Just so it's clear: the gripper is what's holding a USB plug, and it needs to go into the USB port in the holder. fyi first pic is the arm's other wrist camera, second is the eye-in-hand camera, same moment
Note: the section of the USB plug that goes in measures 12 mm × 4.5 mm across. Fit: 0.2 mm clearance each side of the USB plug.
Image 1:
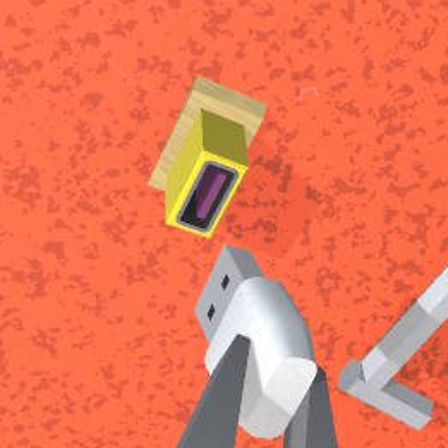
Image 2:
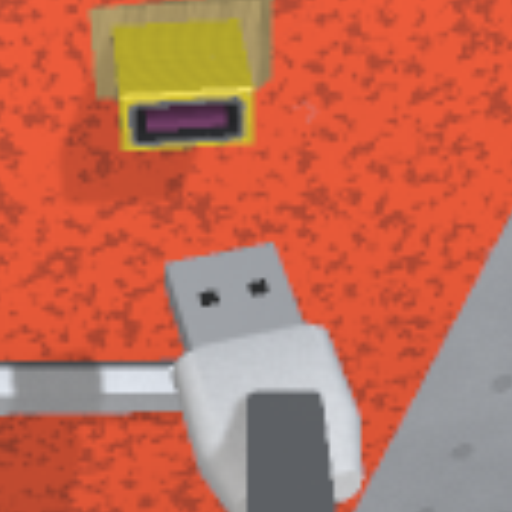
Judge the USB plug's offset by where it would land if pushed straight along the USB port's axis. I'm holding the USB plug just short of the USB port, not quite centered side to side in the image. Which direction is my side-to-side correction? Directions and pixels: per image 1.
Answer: Leftward.
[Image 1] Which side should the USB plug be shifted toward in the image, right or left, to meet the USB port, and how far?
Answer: Left, 1.5 mm
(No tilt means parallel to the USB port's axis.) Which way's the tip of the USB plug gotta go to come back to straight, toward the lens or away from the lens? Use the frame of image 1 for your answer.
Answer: Toward
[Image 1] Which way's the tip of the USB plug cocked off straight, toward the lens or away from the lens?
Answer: Away
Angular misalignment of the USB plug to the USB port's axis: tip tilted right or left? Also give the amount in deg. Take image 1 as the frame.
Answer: 13° left
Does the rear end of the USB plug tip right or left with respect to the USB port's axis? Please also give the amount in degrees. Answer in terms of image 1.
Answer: 13° right
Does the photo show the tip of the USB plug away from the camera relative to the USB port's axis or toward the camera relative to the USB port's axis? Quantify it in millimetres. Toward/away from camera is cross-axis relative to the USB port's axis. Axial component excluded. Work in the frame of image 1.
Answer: 0.5 mm toward
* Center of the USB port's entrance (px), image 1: (207, 197)
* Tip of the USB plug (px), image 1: (221, 280)
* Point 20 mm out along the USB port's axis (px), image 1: (210, 266)
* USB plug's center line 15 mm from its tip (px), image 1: (250, 336)
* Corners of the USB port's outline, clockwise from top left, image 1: (208, 163), (235, 173), (205, 229), (179, 220)
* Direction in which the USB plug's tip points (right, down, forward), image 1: [-0.39, -0.51, 0.77]
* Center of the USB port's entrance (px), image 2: (187, 121)
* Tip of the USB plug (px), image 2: (218, 264)
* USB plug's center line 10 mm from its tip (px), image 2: (244, 338)
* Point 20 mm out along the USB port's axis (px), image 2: (204, 231)
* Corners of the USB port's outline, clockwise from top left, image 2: (134, 108), (239, 101), (239, 135), (136, 141)
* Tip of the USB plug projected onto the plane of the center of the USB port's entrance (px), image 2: (197, 128)
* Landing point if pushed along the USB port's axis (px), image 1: (216, 194)
